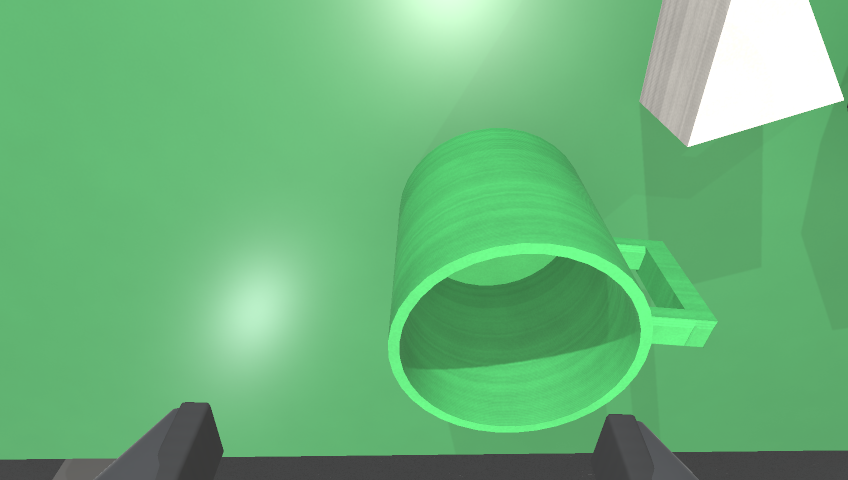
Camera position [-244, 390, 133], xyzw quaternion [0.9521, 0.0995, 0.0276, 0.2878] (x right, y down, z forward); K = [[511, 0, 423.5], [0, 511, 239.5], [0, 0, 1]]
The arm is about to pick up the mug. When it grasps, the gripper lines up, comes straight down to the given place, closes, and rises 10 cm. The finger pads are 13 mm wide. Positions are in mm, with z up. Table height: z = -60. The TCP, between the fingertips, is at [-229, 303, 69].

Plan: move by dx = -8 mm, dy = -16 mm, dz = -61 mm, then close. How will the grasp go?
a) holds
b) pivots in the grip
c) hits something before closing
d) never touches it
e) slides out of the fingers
a

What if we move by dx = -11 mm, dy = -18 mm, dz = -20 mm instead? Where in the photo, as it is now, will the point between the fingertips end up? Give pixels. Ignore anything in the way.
[353, 403]

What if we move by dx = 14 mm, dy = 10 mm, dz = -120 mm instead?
[457, 152]
